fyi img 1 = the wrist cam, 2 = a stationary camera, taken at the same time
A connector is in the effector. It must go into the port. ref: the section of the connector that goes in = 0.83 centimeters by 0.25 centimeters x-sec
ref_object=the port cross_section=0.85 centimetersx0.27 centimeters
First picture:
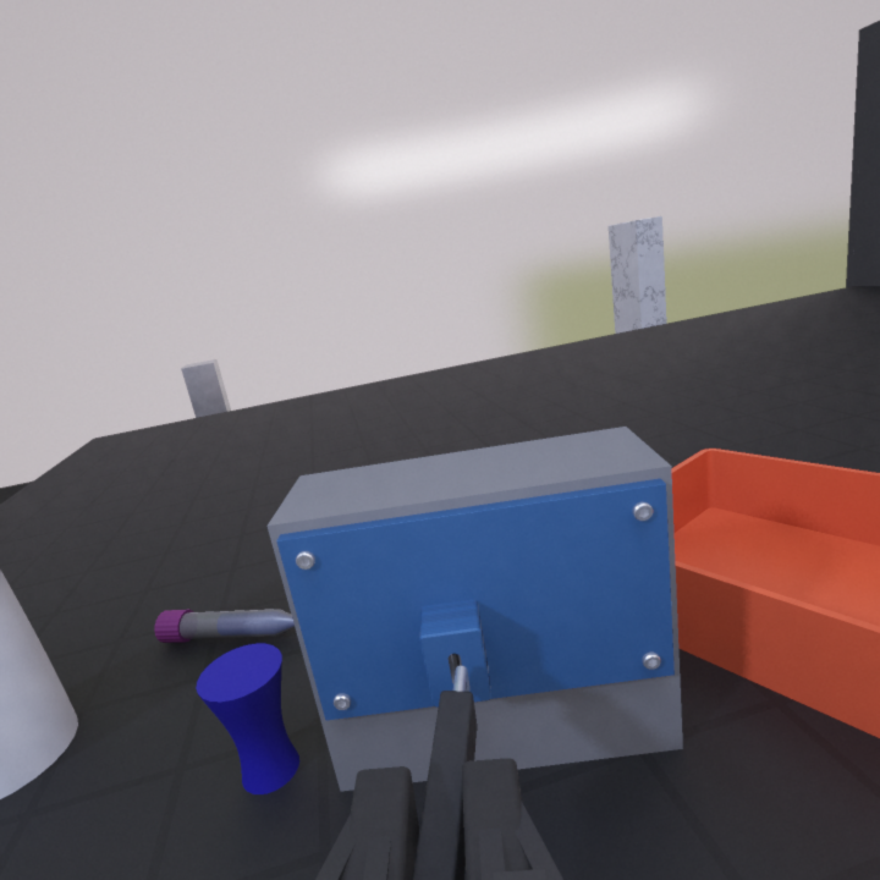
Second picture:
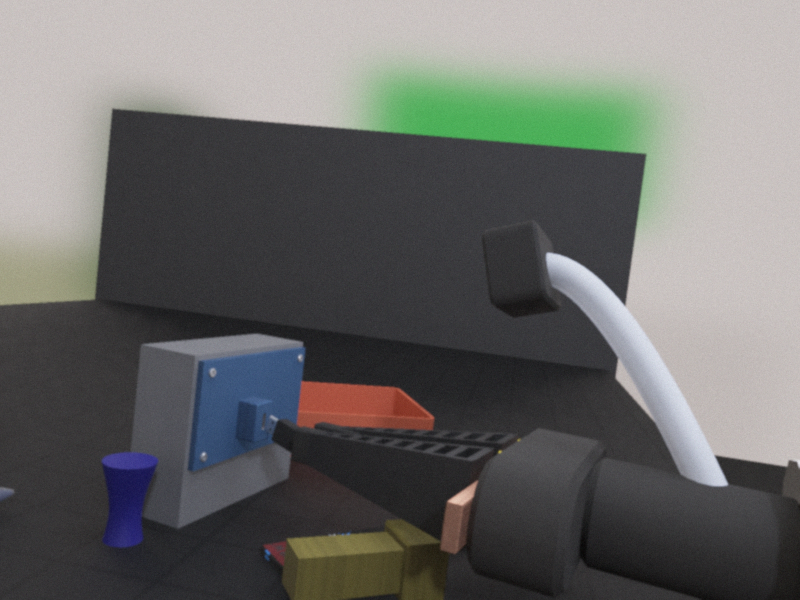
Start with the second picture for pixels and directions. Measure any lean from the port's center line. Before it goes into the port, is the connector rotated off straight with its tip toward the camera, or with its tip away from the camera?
It's rotated with its tip away from the camera.
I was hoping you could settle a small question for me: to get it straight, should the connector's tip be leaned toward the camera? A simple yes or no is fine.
Yes
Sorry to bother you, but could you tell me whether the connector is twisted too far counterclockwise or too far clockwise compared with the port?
Clockwise
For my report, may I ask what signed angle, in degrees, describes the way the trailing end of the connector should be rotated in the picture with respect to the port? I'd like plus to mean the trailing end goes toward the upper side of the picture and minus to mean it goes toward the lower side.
+14.2°
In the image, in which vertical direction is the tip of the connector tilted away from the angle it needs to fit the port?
Up
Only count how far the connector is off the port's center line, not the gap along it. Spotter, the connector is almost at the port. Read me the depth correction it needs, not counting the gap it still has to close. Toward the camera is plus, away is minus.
+1.4 mm
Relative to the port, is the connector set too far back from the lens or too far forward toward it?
Too far back from the lens, 1.4 mm.
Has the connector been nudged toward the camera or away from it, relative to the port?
Away from it
